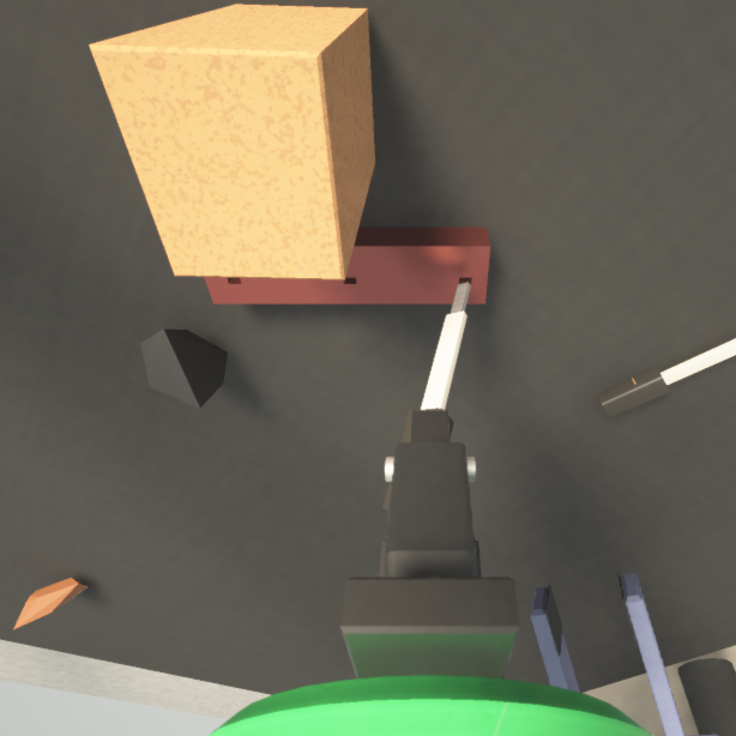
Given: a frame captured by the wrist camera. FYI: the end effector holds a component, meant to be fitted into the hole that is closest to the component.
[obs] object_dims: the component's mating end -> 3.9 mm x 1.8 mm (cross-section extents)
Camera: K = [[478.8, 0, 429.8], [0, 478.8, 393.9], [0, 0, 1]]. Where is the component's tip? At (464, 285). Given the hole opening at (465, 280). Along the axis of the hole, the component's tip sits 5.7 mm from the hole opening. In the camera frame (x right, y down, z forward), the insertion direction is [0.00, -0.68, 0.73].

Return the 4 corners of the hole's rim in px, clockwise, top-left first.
(459, 277), (472, 277), (471, 283), (458, 283)
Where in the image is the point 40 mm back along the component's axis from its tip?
(439, 383)
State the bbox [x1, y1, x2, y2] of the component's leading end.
[458, 281, 470, 288]
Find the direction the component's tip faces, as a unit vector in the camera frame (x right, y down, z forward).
[0.22, -0.82, 0.54]
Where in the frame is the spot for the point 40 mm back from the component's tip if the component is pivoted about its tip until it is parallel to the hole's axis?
(472, 361)
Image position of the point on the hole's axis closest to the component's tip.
(466, 289)
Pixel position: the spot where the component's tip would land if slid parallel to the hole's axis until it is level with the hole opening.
(463, 276)
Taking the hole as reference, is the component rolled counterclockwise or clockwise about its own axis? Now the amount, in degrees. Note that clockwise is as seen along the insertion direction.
Can't tell exactly from this view: probably between 5.0° counterclockwise and 34.0° counterclockwise. I'd look again from closer, or from another side.
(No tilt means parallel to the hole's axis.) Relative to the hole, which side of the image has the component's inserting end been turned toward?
Right
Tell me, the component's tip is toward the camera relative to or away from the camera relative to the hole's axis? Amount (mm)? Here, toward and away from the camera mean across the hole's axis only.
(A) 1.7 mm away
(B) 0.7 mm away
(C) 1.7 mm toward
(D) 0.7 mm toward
C
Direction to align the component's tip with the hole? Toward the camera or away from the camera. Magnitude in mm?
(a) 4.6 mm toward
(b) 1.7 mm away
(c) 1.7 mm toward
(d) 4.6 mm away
b
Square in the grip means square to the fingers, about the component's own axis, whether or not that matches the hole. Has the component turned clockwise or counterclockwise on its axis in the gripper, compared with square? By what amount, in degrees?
Can't tell exactly from this view: somewhere between 20.0° counterclockwise and 49.0° counterclockwise. A closer look or another angle would help.
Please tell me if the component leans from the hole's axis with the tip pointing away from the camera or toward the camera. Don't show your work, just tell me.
toward
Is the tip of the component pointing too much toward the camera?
Yes
